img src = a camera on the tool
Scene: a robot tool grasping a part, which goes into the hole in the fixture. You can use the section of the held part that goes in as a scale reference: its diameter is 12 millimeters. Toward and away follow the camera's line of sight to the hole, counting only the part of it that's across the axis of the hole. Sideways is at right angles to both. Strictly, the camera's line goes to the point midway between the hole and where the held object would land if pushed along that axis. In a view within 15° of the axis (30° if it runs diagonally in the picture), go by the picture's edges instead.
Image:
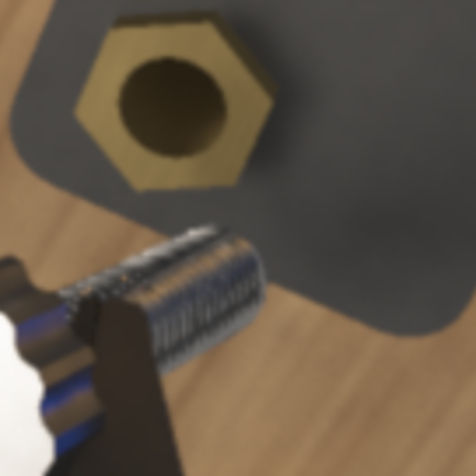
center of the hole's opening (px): [172, 107]
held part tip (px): [219, 280]
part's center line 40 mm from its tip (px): [32, 374]
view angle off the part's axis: 26.9°
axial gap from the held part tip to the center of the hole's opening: 7 mm
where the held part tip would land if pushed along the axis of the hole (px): [232, 244]
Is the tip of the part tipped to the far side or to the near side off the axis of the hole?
far side
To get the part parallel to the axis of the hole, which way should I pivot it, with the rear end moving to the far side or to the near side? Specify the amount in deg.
far side, 13.3°
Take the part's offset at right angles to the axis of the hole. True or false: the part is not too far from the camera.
False
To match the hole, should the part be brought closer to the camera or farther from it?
Closer
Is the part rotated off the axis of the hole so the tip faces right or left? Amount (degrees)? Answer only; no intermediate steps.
right, 19.3°
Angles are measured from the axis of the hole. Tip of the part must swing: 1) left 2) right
1
